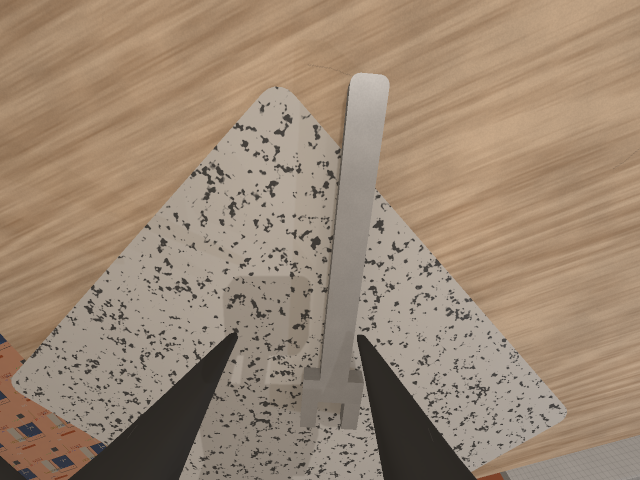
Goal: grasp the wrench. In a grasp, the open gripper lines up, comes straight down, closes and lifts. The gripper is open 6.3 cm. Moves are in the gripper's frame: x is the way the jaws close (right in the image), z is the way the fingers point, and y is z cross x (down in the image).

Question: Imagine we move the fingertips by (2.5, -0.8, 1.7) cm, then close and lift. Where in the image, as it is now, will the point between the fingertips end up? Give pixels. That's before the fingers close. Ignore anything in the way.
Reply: (343, 306)

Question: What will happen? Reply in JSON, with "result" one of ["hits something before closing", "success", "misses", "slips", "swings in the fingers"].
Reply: {"result": "misses"}
